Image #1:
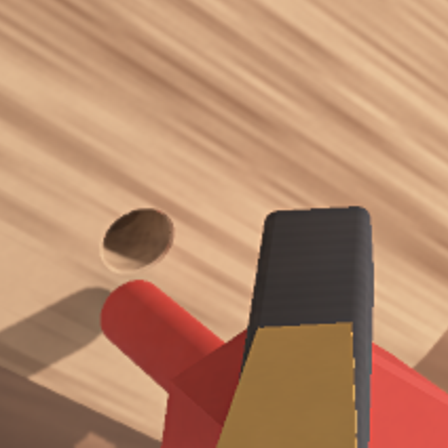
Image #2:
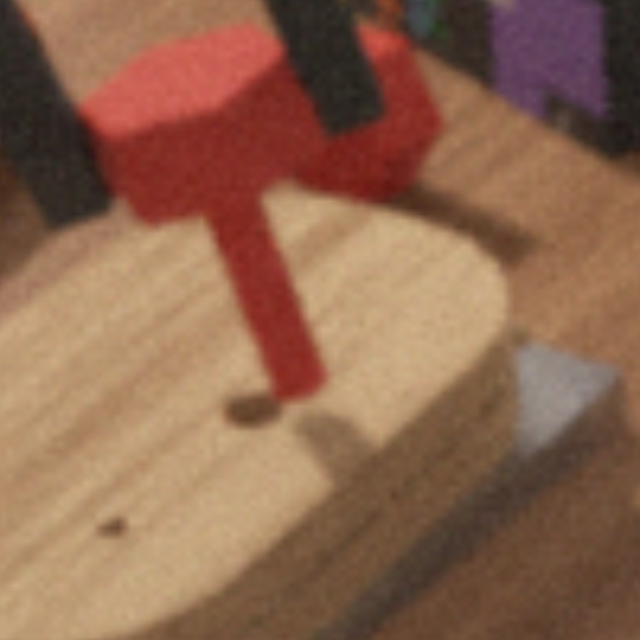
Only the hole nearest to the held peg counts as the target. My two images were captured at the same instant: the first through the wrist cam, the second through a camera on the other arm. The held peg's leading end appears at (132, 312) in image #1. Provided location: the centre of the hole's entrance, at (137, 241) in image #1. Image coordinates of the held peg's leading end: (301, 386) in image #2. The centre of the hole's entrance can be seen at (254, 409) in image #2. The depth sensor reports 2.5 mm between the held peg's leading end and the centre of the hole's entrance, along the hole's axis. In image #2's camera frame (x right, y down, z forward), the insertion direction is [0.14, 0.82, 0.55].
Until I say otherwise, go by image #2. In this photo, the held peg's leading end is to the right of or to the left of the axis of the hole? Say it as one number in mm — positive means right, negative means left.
4.5

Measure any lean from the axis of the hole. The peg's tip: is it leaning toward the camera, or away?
toward

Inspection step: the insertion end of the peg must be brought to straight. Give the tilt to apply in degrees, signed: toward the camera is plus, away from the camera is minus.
-6°

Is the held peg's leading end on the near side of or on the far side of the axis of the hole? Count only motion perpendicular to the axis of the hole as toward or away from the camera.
Near side

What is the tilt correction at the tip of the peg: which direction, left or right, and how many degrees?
Left, 11°

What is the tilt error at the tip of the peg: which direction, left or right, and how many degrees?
Right, 11°

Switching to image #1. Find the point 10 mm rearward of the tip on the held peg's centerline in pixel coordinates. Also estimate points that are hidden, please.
(191, 363)

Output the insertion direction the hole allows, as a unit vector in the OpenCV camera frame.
[-0.49, -0.37, 0.79]

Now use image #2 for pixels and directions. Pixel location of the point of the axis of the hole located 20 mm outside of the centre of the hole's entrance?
(220, 218)

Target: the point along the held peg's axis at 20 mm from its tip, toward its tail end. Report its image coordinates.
(226, 191)

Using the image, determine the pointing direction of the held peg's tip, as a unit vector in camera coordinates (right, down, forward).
[0.33, 0.83, 0.45]

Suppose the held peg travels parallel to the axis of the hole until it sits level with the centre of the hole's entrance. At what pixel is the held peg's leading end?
(305, 409)

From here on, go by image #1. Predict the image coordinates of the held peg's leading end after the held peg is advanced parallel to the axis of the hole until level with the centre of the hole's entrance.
(120, 294)
